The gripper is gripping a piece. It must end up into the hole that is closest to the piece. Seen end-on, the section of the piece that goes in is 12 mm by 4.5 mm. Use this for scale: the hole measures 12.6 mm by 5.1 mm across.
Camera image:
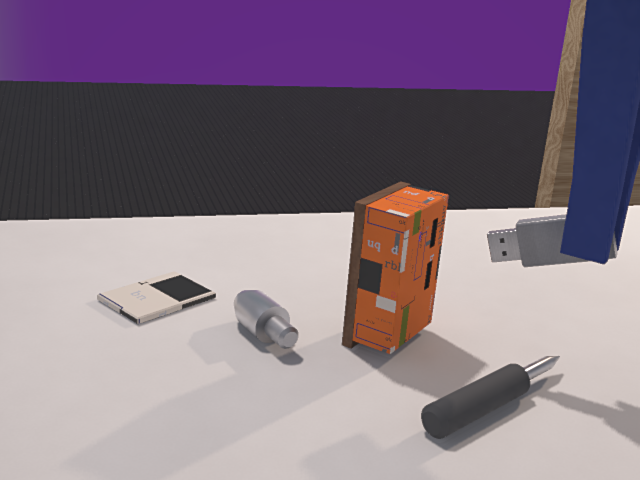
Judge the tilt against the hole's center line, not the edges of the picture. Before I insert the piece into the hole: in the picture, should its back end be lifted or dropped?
Dropped

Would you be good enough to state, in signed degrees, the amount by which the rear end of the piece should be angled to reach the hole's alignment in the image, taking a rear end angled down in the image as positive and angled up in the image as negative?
+21°

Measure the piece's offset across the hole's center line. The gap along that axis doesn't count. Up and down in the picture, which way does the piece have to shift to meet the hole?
Down

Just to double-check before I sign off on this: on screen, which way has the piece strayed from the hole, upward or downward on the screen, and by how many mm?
Upward, 0.8 mm

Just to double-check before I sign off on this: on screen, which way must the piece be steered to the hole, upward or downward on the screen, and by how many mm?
Downward, 0.8 mm
